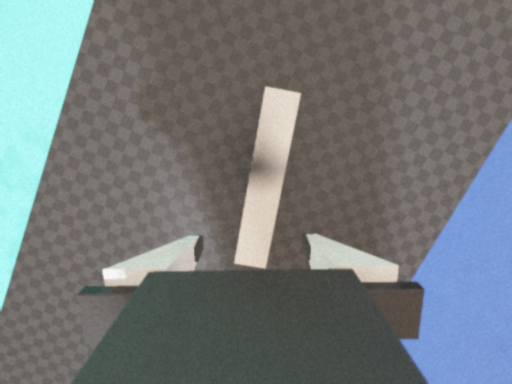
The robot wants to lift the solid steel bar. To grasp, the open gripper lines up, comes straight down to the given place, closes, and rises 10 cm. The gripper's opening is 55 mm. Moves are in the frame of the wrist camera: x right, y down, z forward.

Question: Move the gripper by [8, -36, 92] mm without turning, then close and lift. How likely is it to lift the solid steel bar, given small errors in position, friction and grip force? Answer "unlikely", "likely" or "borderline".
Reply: borderline
